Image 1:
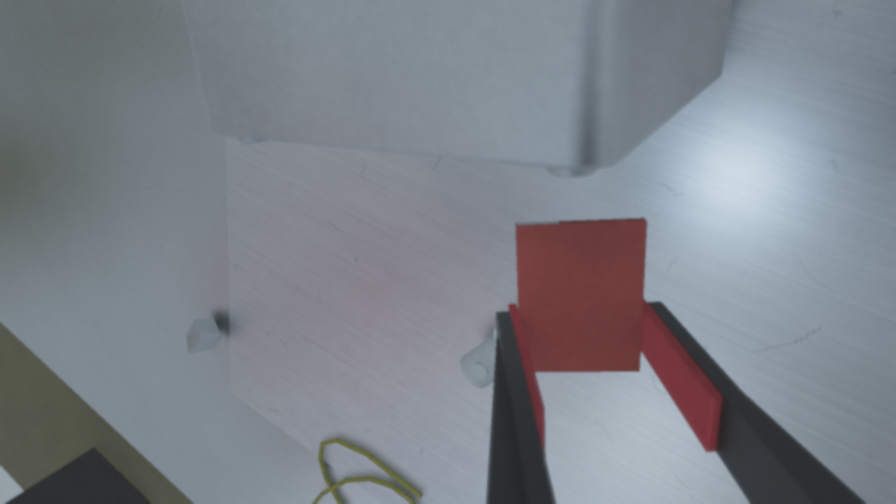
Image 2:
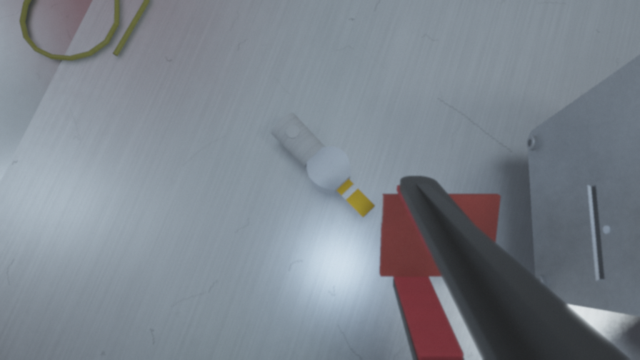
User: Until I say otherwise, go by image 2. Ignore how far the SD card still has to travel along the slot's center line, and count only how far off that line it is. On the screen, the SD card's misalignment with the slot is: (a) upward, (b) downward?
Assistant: (b) downward
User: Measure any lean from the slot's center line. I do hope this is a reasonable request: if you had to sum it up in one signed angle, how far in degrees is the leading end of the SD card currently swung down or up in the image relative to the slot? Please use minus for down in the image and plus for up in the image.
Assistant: +3°
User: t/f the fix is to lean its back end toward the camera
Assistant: false
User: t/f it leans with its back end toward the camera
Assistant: true
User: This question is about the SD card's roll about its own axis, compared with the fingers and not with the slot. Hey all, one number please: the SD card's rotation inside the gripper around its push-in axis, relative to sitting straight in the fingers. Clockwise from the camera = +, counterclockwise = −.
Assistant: -6°
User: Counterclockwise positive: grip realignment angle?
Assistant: -6°
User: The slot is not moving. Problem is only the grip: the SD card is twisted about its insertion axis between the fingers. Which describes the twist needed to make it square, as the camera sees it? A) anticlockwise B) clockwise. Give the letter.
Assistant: B
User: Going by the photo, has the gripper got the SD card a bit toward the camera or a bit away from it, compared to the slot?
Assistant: A bit away from the camera, 6.8 mm.
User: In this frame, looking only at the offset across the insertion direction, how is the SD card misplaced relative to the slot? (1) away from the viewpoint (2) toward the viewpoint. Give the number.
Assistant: 1
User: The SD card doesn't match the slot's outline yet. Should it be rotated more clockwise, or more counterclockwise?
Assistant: It should be rotated more counterclockwise.
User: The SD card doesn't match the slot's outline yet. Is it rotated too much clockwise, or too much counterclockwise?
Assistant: It's rotated too much clockwise.
